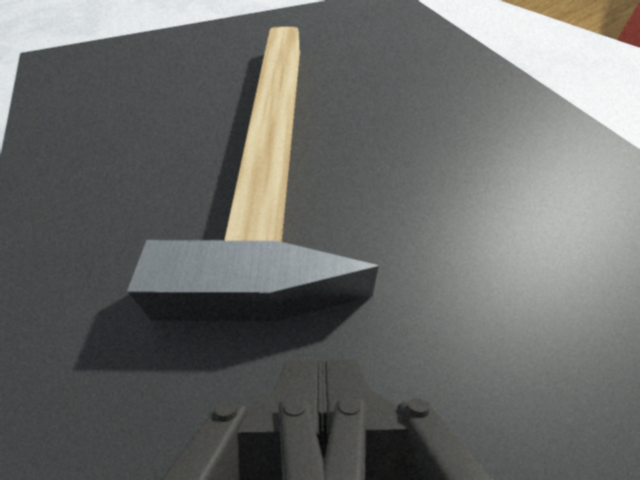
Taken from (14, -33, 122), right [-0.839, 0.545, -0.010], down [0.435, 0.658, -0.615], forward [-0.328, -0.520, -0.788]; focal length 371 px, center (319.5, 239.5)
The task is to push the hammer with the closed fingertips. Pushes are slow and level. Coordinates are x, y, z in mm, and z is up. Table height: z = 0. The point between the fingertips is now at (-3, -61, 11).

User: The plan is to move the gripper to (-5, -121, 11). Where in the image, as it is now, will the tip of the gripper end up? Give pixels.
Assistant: (241, 245)

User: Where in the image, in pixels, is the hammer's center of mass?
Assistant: (245, 251)

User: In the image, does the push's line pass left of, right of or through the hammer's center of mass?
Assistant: Through it

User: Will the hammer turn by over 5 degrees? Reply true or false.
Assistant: false
